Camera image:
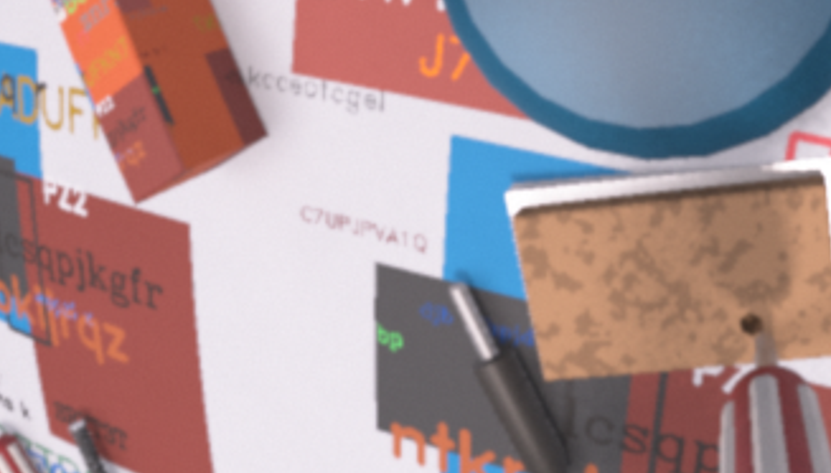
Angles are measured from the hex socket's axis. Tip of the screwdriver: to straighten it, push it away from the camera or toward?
Toward
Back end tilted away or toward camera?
toward
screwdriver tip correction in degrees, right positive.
3.6
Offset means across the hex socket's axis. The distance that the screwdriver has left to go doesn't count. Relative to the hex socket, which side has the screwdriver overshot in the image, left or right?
Right
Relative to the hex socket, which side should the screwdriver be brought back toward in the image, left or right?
Left
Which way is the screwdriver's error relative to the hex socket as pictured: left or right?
Right
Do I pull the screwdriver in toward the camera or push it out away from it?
Pull it in toward the camera, 1.8 mm.
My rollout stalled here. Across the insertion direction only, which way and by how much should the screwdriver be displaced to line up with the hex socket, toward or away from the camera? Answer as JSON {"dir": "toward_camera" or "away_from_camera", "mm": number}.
{"dir": "toward_camera", "mm": 1.8}
